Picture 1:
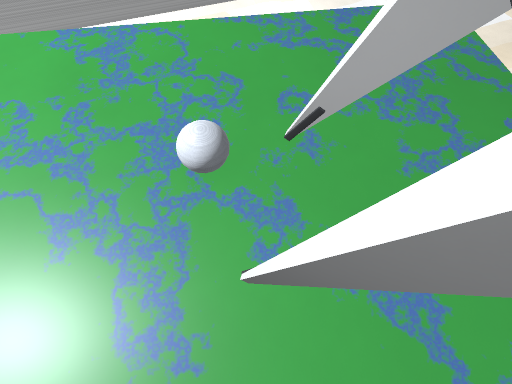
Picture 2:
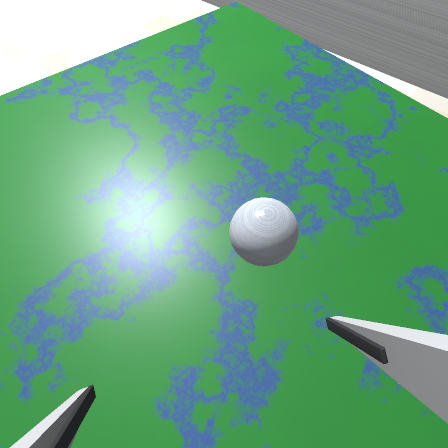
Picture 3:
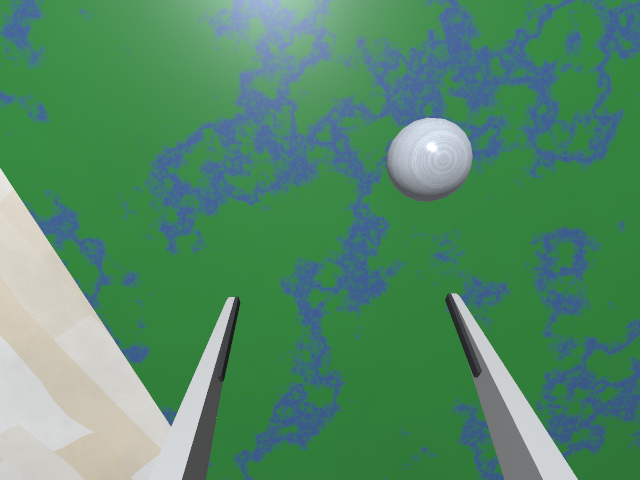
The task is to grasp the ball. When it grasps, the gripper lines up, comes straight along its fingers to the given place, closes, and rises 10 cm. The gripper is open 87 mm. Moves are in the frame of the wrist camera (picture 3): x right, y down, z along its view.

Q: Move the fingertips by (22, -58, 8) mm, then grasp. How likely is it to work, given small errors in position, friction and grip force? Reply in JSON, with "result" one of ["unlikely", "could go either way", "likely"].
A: {"result": "likely"}
